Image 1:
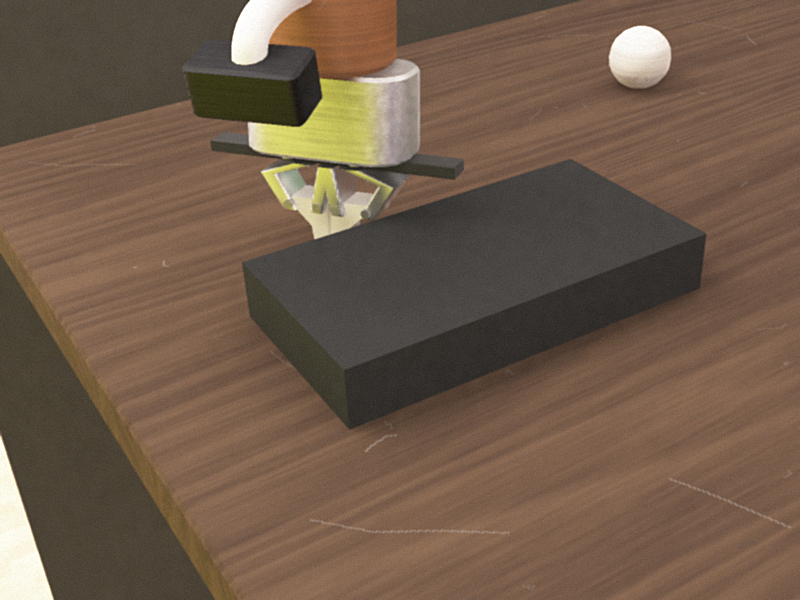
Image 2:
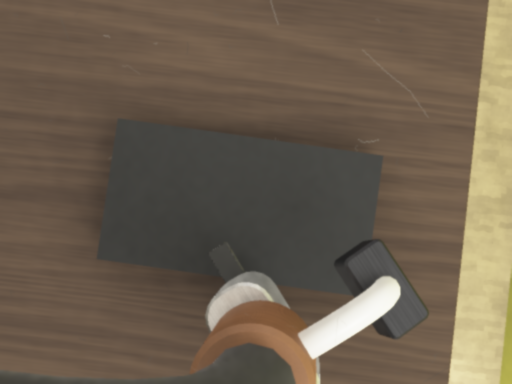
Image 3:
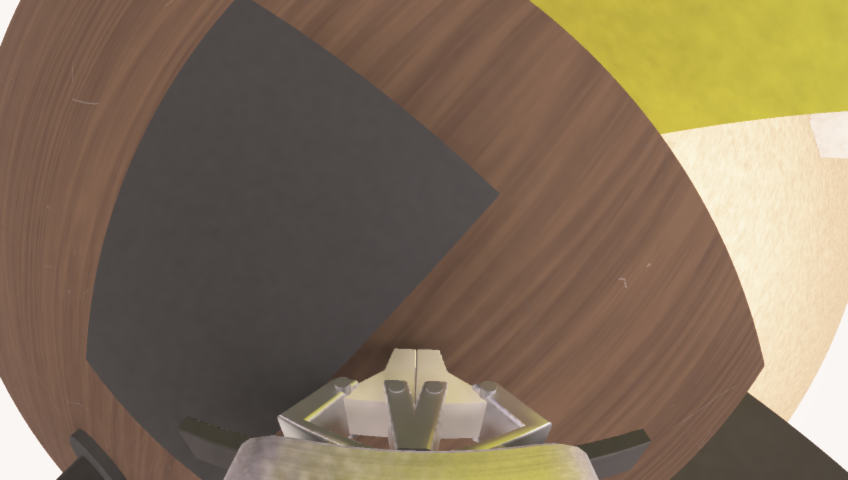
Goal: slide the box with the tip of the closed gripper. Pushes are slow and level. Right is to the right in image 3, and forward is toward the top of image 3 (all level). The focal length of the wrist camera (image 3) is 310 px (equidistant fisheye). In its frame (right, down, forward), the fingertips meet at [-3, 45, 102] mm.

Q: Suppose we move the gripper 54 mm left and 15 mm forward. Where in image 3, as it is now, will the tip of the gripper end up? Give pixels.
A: [267, 323]

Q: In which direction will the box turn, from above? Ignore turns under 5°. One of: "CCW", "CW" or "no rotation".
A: no rotation
